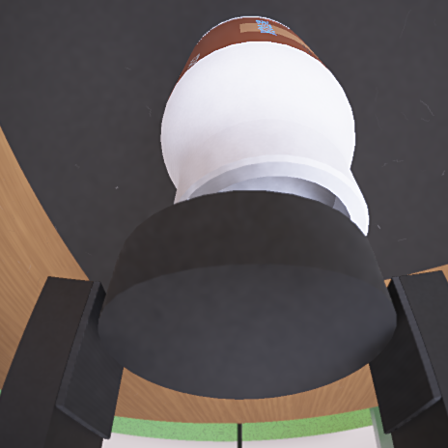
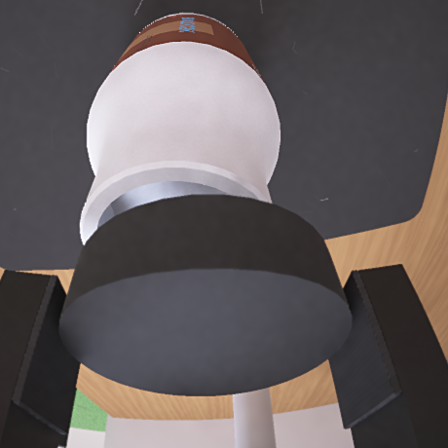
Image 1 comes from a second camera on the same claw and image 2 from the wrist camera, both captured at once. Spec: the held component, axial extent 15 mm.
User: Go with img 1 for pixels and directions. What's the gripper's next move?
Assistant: Move the held component 5.9 mm to the right. Then slide it straight on.
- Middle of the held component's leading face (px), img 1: [246, 291]
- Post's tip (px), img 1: [270, 244]
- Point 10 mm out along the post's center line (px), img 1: [274, 278]
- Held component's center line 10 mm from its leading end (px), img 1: [247, 334]
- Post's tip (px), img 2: [178, 247]
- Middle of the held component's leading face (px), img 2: [204, 291]
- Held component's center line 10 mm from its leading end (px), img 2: [205, 333]
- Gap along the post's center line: 13.0 mm
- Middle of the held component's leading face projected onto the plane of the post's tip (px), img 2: [203, 245]
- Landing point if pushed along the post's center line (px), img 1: [245, 246]
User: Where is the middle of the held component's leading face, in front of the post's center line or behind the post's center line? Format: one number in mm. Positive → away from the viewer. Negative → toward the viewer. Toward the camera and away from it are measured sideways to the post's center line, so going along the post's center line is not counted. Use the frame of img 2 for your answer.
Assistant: -0.5
